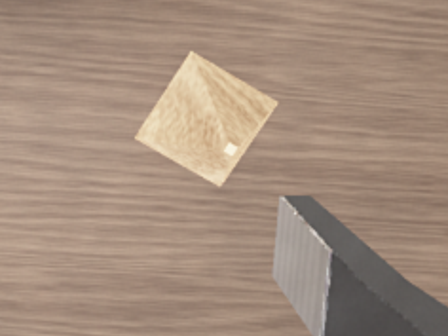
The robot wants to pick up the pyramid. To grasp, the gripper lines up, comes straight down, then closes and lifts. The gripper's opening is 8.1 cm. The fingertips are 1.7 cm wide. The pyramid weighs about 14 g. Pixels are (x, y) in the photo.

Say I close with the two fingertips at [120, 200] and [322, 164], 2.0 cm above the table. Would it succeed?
No.
